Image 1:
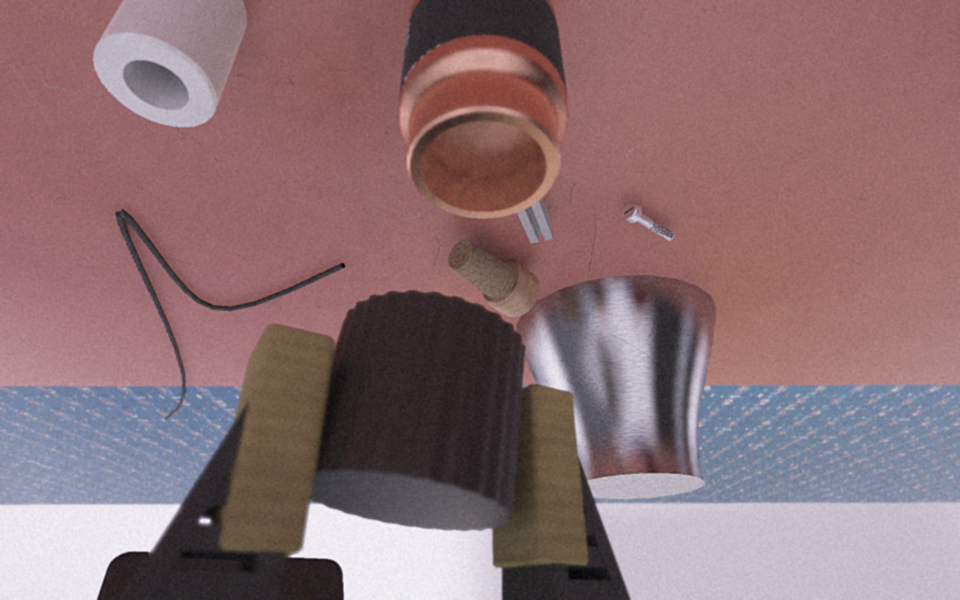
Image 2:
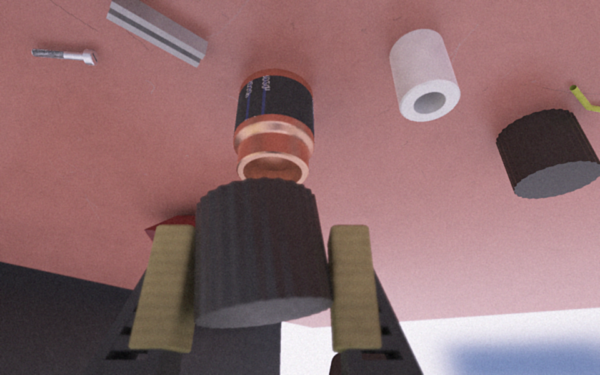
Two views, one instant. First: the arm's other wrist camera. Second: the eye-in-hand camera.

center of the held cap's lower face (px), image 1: x=434, y=343
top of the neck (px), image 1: x=483, y=171
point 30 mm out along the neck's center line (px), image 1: x=485, y=315
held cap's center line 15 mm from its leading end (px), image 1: x=419, y=418
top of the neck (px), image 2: x=272, y=173
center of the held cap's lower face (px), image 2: x=257, y=208
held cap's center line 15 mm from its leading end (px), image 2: x=261, y=258
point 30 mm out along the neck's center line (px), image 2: x=269, y=247
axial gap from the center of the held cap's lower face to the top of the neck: 26 mm
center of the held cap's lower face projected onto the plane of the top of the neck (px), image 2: x=262, y=139
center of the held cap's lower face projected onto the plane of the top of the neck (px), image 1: x=439, y=236
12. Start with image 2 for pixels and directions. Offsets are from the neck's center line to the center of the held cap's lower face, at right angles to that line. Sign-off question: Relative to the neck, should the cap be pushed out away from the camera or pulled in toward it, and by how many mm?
Out away from the camera, 21 mm
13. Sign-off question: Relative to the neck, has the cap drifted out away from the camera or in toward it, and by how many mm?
In toward the camera, 21 mm
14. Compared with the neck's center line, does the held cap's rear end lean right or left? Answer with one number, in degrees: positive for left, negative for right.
-8
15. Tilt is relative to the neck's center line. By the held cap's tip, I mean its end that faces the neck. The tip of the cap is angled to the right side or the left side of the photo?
It is angled to the left side.
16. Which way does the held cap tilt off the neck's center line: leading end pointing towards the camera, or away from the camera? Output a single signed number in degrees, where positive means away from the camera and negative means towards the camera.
+1
